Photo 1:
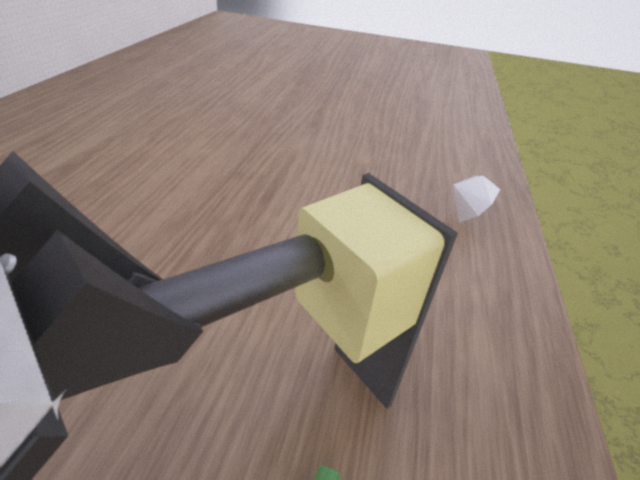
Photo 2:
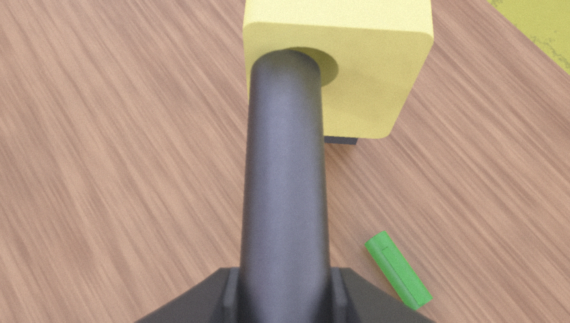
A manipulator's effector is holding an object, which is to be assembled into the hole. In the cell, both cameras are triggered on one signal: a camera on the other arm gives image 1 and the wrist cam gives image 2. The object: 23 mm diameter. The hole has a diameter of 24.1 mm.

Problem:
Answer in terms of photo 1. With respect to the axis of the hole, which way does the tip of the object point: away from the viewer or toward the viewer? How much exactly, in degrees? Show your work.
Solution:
Tip at (309, 256)
50 mm back along its center line: (218, 290)
If it were straight, that would be at (215, 299)
The difference has a component of 4.3 px toward the viewer
At about 0.57 px/mm, that's 4.3 / 0.57 = 7.5 mm
Its back end leans asin(7.5 / 50) = 9° that way, so its tip points away from the viewer
Final answer: away, 9 degrees
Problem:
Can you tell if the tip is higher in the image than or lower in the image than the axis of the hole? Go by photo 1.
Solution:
higher
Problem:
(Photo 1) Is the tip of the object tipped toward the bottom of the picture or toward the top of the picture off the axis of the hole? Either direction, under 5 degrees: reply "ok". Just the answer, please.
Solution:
ok
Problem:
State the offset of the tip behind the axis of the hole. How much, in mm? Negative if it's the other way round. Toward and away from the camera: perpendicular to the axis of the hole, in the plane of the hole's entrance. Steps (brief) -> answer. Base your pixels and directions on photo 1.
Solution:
Photo 1: tip at (309, 256), hole at (318, 259)
Photo 2: tip at (285, 75), hole at (301, 69)
Let g be the gap along the axis, d the offset away from photo 1's camera, and s the offset downward in photo 1
s ≈ -3.5 mm
In photo 1 it looks 3.6 mm out along the axis: 0.88 g + 0.48 d = 3.6
In photo 2 it looks -5.2 mm across the axis (right is positive): -0.66 d + 0.75 s = -5.2
Solving: g = 2.0 mm, d = 3.9 mm
Final answer: 3.9
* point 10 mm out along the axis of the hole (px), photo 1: (302, 267)
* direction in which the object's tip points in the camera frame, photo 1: [0.73, -0.26, 0.63]
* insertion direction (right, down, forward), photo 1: [0.79, -0.35, 0.51]
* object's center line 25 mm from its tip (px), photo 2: (285, 137)
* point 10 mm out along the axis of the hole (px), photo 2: (300, 95)
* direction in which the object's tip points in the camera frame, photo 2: [0.00, -0.84, 0.54]
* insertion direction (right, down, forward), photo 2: [0.06, -0.91, 0.41]
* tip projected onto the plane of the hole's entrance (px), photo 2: (285, 70)
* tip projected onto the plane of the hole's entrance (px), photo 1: (312, 255)
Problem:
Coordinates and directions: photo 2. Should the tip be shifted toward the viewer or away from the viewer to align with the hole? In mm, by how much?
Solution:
toward, 0.8 mm
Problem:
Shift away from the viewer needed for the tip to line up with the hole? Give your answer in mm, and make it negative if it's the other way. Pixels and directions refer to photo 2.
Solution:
-0.8
